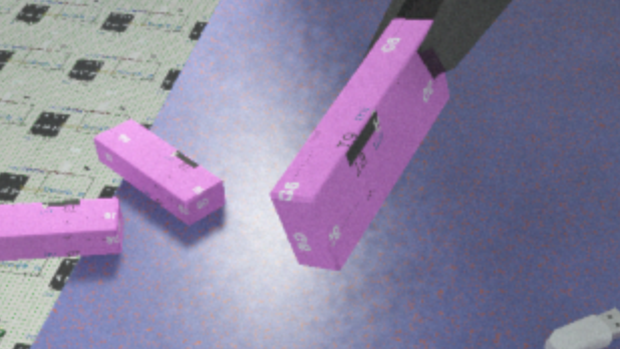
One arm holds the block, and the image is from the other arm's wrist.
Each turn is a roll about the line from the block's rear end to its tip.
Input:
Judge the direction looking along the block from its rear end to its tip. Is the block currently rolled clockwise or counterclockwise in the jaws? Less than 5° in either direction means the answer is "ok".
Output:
counterclockwise
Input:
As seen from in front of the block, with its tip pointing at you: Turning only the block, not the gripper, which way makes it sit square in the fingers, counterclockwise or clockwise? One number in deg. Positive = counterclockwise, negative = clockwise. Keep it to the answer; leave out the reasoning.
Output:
22
